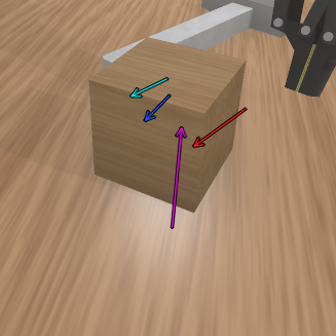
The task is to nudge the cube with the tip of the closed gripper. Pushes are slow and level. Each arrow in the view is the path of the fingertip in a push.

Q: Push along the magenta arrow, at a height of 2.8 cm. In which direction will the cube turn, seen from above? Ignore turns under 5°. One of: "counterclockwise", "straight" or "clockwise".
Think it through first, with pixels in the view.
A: The push goes from (172, 227) to (181, 127).
In the view, it goes mostly up.
The center of mass is at (168, 118).
The push's line passes right of the center of mass.
Pushing up, right of the center of mass, turns it counterclockwise.
Answer: counterclockwise
